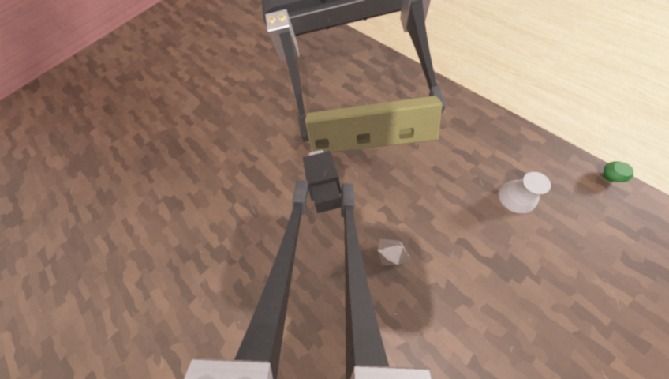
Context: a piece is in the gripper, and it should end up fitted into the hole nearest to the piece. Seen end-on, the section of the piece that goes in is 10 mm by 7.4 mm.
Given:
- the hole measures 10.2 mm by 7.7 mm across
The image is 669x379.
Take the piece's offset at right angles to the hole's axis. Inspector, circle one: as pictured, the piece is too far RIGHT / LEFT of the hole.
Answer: Left
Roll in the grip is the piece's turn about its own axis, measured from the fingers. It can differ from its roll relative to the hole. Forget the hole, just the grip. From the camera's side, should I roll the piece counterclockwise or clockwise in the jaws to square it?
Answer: clockwise
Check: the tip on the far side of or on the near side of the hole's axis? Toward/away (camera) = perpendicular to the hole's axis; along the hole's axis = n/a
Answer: near side
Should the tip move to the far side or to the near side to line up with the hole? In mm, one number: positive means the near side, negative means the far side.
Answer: -3
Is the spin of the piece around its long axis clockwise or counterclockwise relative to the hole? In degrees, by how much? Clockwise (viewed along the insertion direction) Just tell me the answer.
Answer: 1° counterclockwise
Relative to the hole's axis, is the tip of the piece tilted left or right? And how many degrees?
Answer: 11° left
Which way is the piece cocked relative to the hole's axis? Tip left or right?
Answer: left
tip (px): (316, 156)
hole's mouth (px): (322, 143)
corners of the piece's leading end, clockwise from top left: (308, 153), (322, 149), (324, 158), (310, 162)
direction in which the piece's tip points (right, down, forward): [-0.18, -0.60, 0.78]
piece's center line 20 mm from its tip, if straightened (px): (314, 173)
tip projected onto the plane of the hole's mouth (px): (318, 139)
